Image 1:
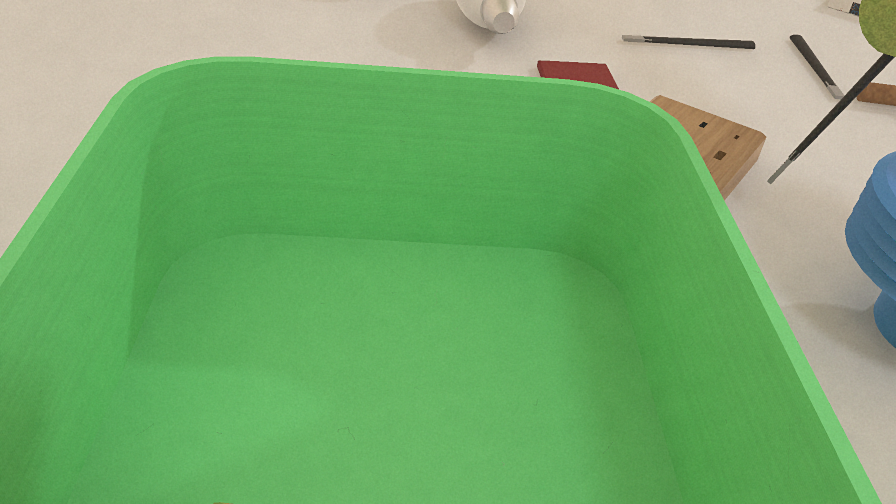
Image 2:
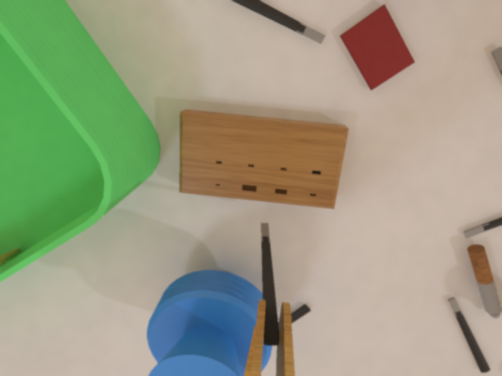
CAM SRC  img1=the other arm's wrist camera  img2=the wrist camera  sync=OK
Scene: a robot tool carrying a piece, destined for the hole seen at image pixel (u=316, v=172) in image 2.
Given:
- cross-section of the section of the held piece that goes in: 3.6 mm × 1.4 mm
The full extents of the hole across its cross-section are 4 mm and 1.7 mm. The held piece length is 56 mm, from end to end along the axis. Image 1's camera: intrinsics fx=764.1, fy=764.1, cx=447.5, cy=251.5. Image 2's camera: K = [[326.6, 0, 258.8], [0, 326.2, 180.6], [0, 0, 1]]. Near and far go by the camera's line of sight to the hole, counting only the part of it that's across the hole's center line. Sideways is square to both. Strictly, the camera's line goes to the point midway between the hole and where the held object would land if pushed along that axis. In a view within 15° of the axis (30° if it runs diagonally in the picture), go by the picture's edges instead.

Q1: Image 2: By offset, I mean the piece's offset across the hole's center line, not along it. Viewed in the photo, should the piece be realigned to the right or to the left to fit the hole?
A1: Right

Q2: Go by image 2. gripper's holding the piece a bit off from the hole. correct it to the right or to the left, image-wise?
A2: to the right

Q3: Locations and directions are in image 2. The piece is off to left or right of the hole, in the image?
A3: Left

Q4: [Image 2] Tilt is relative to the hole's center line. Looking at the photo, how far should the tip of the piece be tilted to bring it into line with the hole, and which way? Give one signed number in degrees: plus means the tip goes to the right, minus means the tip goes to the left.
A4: 3.5°

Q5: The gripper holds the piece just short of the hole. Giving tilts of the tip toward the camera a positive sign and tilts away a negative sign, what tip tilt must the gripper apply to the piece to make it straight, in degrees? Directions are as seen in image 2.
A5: -19.5°

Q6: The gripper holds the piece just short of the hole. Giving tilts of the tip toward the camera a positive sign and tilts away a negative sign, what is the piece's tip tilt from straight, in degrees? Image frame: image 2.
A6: +19.5°

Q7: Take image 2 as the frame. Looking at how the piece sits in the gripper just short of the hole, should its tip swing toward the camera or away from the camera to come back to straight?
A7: Its tip should swing 19.5° away from the camera.

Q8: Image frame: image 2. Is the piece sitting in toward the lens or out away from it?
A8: out
